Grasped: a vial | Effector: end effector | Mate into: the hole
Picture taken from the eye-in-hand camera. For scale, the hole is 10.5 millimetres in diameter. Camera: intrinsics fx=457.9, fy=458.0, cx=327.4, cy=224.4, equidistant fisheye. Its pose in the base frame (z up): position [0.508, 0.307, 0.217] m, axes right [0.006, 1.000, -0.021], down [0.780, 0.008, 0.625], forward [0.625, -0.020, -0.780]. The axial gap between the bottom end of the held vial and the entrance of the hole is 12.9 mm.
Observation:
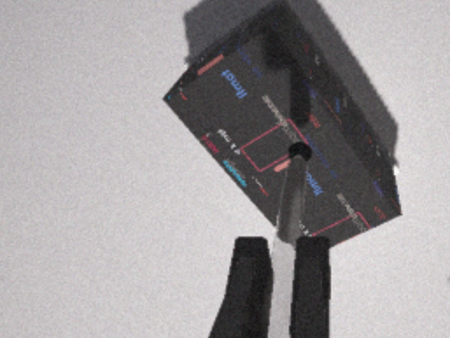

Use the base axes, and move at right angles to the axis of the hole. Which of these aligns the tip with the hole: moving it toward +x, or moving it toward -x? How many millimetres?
5.3 mm +x
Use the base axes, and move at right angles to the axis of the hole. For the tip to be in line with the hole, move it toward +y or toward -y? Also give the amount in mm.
0.7 mm -y
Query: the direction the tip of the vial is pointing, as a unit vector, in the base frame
[0.00, 0.00, -1.00]
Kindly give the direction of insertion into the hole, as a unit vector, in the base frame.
[0.00, 0.00, -1.00]
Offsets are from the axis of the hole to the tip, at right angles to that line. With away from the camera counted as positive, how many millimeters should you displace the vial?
5.3 mm
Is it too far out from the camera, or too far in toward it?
Too far in toward the camera, 5.3 mm.
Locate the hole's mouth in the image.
(299, 152)
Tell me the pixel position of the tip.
(298, 157)
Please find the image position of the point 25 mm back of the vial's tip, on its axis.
(293, 192)
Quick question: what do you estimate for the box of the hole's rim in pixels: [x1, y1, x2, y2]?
[287, 141, 311, 162]
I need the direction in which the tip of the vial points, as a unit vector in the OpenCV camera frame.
[0.02, -0.63, 0.78]
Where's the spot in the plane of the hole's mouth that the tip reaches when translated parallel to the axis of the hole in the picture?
(301, 141)
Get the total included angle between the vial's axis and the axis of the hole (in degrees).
0
